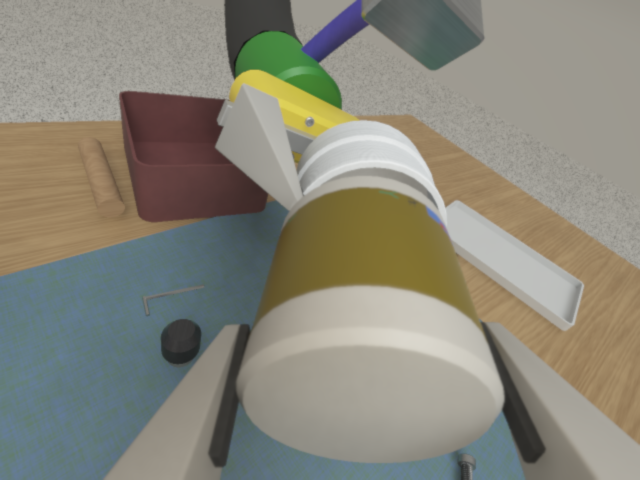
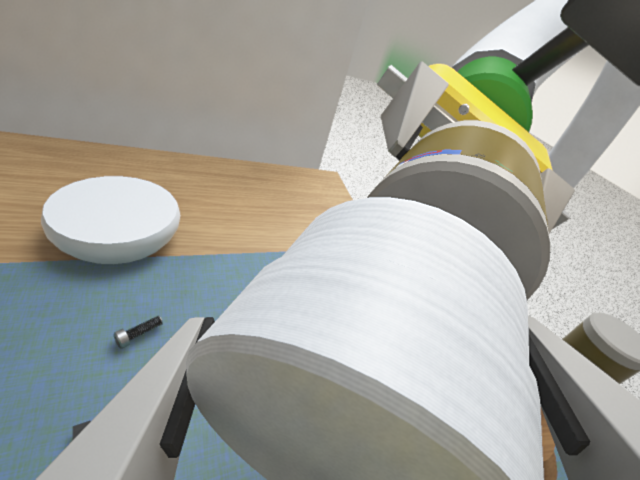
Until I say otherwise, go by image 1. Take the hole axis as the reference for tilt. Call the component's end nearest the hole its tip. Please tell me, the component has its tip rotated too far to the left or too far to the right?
Too far to the right.

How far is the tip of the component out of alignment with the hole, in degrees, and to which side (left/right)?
5 degrees, right

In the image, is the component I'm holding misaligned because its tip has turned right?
Yes

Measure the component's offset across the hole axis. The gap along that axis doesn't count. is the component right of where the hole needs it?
no

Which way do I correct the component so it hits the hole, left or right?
right

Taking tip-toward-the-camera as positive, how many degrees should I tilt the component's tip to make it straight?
-3 degrees

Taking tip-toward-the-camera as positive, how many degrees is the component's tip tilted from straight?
3 degrees

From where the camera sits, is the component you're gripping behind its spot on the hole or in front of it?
In front

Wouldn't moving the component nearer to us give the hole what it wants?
No
